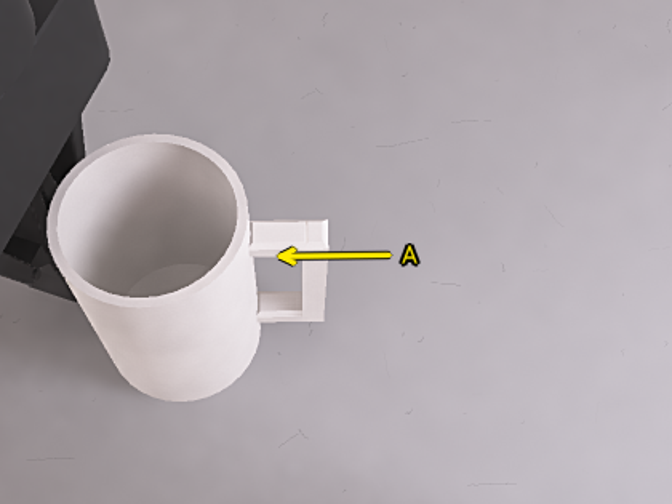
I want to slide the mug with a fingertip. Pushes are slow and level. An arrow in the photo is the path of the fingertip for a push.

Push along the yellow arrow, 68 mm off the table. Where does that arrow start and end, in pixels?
From (388, 255) to (280, 256)

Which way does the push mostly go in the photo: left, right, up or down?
left

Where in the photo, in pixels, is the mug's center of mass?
(186, 286)

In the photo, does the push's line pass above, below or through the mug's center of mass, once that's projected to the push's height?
Through it

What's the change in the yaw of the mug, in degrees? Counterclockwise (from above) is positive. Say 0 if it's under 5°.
0
